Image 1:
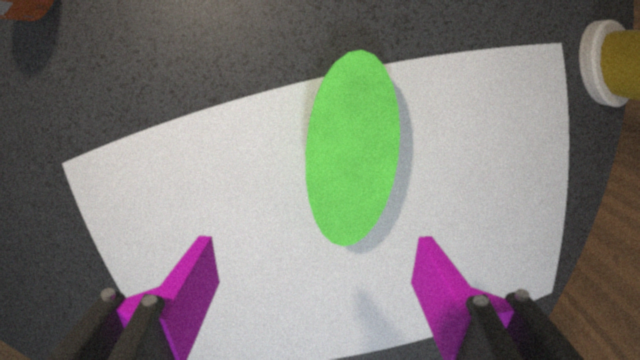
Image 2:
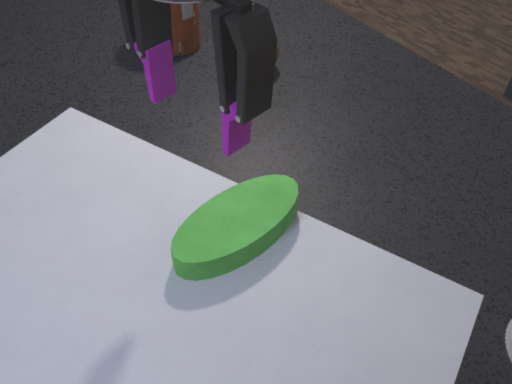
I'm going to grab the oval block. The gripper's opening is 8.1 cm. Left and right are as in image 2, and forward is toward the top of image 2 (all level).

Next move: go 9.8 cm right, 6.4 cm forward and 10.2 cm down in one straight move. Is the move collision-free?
Yes.
